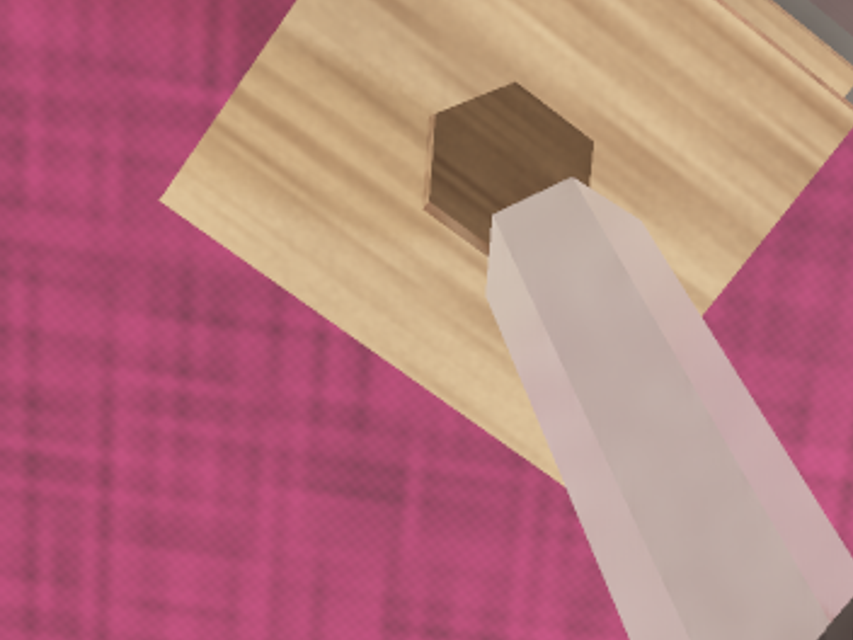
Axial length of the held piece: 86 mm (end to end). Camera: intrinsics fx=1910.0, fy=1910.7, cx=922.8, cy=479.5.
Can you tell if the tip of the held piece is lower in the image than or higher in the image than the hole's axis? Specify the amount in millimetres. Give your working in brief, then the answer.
Tip at [562, 255], hole at [507, 175]
Gap along the axis ≈ 9.0 mm
Pushed straight in, it lands at [578, 227]
Its miss has a component of 53.2 px down in the image
Scale that way ≈ 11.98 px/mm
Offset = 53.2 / 11.98 = 4.4 mm
Answer: lower, 4.4 mm
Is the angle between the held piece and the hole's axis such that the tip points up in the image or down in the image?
up
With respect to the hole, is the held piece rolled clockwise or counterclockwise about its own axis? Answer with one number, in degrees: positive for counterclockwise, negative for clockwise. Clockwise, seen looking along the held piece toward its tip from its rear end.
0
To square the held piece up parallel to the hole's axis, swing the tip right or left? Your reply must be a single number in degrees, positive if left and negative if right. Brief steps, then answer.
Tip at [562, 255]
50 mm back along its center line: [739, 595]
If it were straight, that would be at [429, 489]
The difference has a component of 291.8 px right
At about 17.99 px/mm, that's 291.8 / 17.99 = 16.2 mm
Its rear end leans asin(16.2 / 50) = 19° that way, so its tip points left
Answer: -19
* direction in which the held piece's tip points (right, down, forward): [-0.35, -0.49, 0.80]
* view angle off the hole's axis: 16°
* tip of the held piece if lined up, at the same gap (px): [487, 200]
